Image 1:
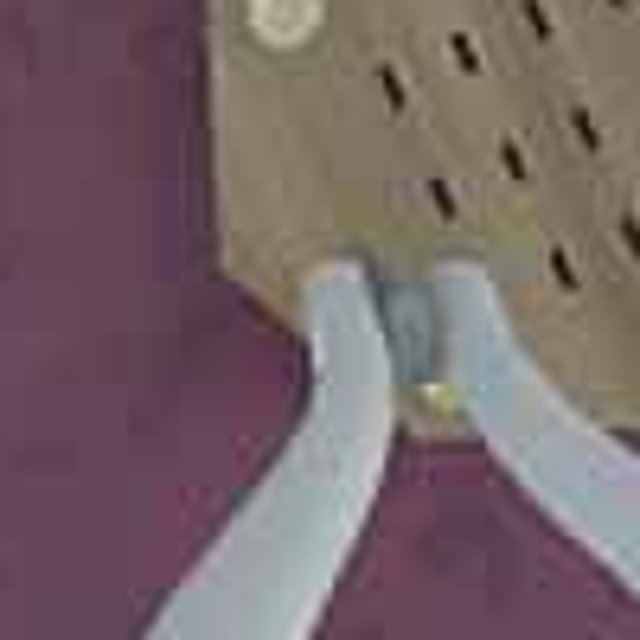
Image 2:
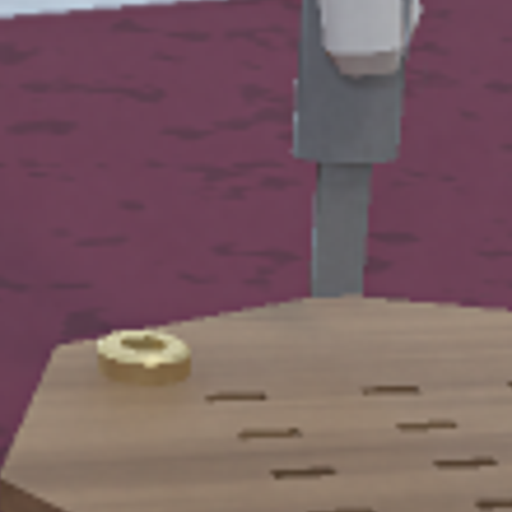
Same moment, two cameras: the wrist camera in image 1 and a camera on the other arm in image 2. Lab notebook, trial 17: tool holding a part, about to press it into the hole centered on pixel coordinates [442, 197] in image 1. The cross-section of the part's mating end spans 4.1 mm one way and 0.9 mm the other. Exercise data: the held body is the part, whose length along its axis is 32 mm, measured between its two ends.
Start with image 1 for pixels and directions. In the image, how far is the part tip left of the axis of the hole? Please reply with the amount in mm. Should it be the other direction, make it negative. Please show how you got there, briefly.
Tip at (353, 259), hole at (442, 197)
Gap along the axis ≈ 4.1 mm
Pushed straight in, it lands at (348, 250)
Its miss has a component of 92.5 px left
Scale that way ≈ 9.92 px/mm
Offset = 92.5 / 9.92 = 9.3 mm
Final answer: 9.3

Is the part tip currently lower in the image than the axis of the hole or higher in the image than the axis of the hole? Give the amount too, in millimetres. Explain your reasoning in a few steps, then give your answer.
Tip at (353, 259), hole at (442, 197)
Gap along the axis ≈ 4.1 mm
Pushed straight in, it lands at (348, 250)
Its miss has a component of 53.8 px down in the image
Scale that way ≈ 9.71 px/mm
Offset = 53.8 / 9.71 = 5.5 mm
Final answer: 5.5 mm lower
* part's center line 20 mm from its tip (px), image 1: (390, 305)
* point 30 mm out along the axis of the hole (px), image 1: (500, 264)
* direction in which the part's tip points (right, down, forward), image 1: [-0.04, -0.20, 0.98]
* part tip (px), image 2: (335, 294)
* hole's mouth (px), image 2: (390, 390)
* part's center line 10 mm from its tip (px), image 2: (344, 172)
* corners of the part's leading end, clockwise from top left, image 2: (308, 293), (358, 292), (361, 296), (311, 297)
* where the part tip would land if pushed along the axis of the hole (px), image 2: (332, 344)

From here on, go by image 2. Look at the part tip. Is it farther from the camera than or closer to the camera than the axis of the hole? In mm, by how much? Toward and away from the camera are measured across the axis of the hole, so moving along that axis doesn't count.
9.8 mm farther

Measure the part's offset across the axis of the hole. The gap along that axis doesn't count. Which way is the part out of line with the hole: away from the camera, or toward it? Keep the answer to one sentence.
It is out of line away from the camera.
